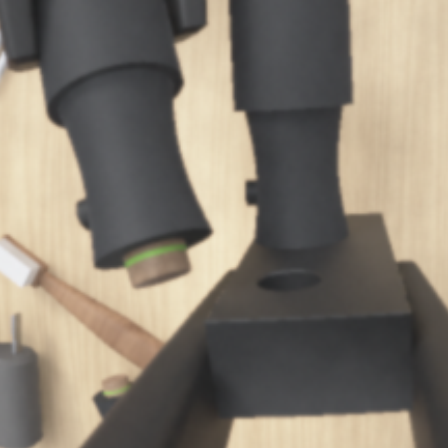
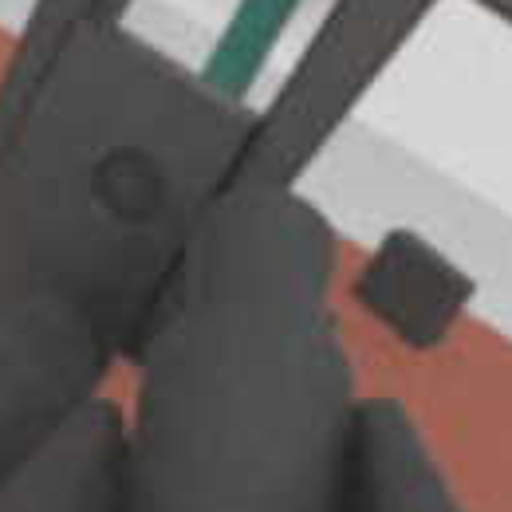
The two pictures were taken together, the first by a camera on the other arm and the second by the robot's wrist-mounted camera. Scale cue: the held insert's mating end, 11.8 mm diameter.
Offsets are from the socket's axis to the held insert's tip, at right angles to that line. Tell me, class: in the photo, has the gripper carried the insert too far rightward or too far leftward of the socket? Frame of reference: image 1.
It has carried it too far leftward.

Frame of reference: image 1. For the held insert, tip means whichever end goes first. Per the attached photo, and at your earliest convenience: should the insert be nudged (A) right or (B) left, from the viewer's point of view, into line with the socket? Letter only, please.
A

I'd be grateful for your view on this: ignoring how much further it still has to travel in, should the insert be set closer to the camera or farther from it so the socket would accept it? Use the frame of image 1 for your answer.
farther

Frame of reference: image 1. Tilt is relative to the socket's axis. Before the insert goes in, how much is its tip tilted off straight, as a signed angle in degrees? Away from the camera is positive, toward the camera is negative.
-23°

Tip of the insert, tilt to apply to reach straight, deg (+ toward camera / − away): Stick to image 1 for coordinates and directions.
-23°

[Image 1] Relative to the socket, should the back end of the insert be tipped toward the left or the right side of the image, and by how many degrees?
Toward the right side, 11 degrees

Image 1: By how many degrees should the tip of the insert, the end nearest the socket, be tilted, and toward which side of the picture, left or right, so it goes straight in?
11° to the left

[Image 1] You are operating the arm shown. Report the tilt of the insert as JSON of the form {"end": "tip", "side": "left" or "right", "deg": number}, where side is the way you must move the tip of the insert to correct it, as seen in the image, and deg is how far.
{"end": "tip", "side": "left", "deg": 11}
